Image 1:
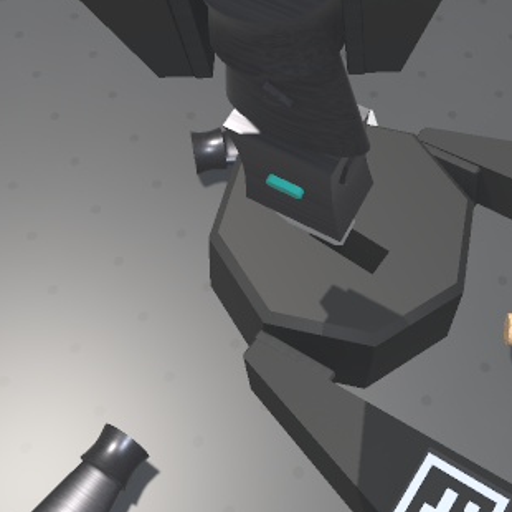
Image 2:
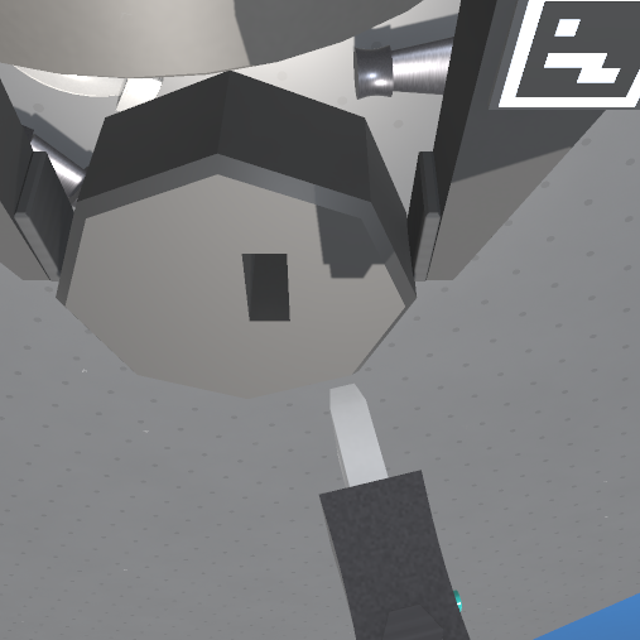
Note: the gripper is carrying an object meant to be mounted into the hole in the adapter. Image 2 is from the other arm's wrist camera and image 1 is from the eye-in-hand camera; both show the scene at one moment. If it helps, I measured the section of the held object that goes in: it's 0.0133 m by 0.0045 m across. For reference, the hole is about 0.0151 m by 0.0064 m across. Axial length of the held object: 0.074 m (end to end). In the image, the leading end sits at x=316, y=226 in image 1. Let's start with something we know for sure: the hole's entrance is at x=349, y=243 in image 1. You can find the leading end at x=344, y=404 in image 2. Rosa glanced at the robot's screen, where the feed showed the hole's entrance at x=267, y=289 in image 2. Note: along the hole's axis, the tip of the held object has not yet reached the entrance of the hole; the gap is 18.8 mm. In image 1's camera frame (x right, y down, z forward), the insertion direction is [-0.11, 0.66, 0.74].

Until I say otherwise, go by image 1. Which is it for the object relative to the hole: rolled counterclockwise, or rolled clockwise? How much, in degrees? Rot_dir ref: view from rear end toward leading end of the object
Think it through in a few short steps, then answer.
Across its leading end, its midline runs from x=293, y=215 to x=340, y=237
Matched to the hole, that would run from x=294, y=213 to x=339, y=239
So it's rolled about 6° counterclockwise
Final answer: counterclockwise, 6°

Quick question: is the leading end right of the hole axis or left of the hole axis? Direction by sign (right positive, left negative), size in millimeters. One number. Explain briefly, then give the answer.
Leading end at x=316, y=226, hole at x=349, y=243
Gap along the axis ≈ 18.8 mm
Pushed straight in, it lands at x=310, y=279
Its miss has a component of 33.1 px left
Scale that way ≈ 5.11 px/mm
Offset = 33.1 / 5.11 = 6.5 mm
Final answer: -6.5

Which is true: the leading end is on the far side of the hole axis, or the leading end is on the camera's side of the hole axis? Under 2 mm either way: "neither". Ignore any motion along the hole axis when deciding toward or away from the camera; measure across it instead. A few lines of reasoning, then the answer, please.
Image 1: leading end at x=316, y=226, hole at x=349, y=243
Image 2: leading end at x=344, y=404, hole at x=267, y=289
Let g be the gap along the axis, d the offset away from image 1's camera, and s the offset to the right in image 1
s ≈ -6.5 mm
In image 1 it looks 1.9 mm out along the axis: 0.52 g + 0.85 d + 0.03 s = 1.9
In image 2 it looks 14.6 mm out along the axis: 0.76 g + 0.35 d - 0.55 s = 14.6
Solving: g = 18.6 mm, d = -8.9 mm
Final answer: camera's side

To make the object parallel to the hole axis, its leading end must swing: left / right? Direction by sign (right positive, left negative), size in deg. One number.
-7

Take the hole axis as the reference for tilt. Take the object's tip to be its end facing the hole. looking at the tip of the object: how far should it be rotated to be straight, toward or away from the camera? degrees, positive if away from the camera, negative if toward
-10°
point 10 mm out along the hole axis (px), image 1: x=353, y=215
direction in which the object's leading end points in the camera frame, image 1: [0.02, 0.54, 0.84]
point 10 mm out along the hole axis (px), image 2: x=263, y=343
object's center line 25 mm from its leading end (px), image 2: x=396, y=599
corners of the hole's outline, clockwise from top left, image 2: x=241, y=254, x=286, y=254, x=290, y=321, x=249, y=321
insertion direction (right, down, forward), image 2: [0.00, -0.74, 0.67]
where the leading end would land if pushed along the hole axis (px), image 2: x=341, y=296

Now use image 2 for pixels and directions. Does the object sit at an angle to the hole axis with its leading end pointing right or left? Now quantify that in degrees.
left, 12°

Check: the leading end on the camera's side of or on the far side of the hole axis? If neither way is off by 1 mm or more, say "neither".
far side

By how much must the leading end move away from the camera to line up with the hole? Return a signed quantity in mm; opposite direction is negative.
-1.4
